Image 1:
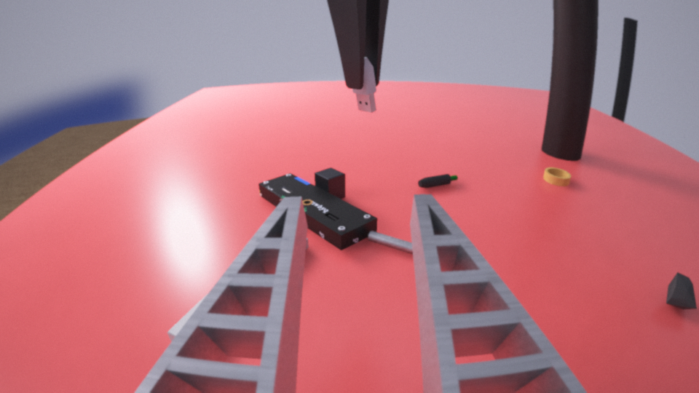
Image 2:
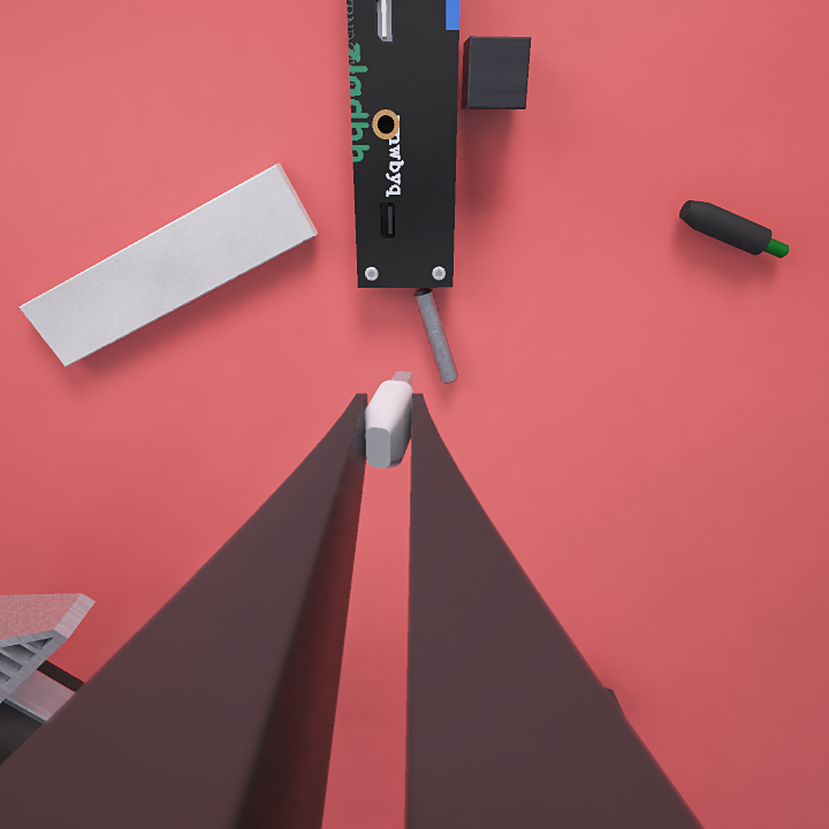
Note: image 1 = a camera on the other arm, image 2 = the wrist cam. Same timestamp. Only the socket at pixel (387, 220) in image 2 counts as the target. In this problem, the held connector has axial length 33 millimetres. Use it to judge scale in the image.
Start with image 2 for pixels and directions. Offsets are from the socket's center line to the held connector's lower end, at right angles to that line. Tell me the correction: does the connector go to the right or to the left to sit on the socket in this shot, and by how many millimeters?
To the left, 5.5 millimeters
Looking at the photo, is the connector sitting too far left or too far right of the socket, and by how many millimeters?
Too far right, 5.5 mm
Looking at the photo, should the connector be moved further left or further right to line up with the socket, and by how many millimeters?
Further left, 5.5 mm
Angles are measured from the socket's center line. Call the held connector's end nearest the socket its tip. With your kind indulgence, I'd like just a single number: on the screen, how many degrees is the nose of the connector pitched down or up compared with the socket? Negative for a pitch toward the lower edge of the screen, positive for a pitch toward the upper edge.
-1.7°
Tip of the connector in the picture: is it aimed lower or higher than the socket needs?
lower
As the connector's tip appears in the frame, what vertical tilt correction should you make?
Tip tilted up
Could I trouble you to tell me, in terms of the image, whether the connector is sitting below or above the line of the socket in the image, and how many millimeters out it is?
Below, 31.4 mm
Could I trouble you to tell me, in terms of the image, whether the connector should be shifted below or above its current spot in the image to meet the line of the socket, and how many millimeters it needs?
Above, 31.4 mm
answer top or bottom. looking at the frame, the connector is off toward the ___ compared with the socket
bottom
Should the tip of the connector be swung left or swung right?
It should be swung left.
